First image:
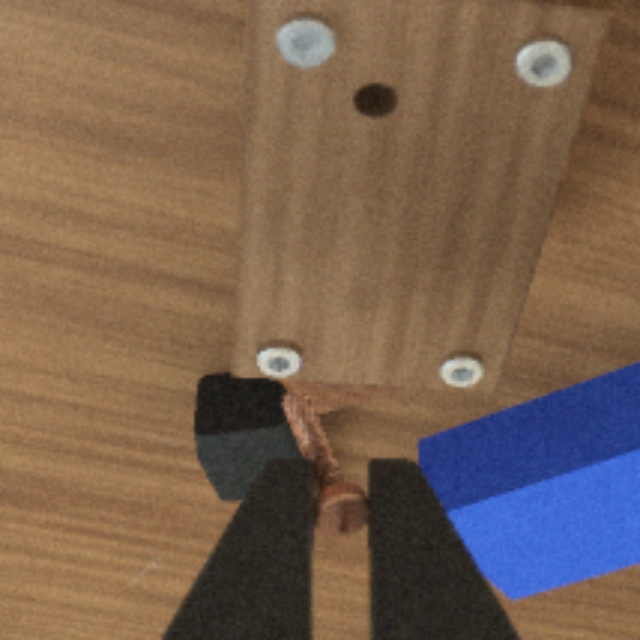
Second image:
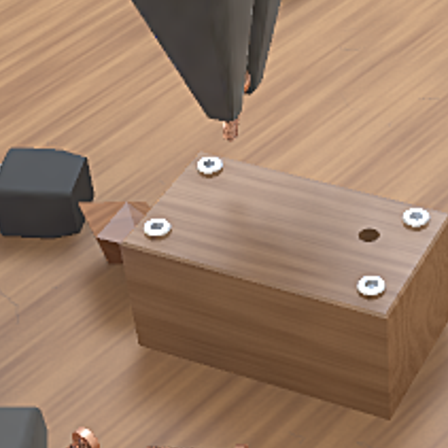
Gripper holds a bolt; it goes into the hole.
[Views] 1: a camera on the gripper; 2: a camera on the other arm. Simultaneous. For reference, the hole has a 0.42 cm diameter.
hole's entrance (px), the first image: (375, 100)
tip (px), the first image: (294, 399)
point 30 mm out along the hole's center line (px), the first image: (382, 345)
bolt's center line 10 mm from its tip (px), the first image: (318, 458)
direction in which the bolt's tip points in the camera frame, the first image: [-0.27, -0.61, 0.75]
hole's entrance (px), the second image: (369, 235)
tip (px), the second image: (229, 134)
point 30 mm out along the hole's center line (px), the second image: (363, 105)
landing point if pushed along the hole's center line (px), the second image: (235, 182)
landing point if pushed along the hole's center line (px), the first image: (297, 317)

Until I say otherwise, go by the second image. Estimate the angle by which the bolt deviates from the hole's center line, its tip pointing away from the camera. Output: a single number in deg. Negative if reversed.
21

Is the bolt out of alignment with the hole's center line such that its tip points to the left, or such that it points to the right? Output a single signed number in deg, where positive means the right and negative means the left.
-7

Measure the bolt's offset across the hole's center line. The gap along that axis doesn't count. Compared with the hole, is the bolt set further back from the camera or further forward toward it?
Further back

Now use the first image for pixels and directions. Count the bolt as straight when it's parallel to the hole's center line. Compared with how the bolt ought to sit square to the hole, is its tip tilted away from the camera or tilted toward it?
Away from the camera

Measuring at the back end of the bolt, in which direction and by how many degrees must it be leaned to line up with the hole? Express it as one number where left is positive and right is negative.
+16°

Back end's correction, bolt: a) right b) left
b

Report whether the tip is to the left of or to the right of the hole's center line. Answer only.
left

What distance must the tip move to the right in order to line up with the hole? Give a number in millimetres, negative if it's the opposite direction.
8
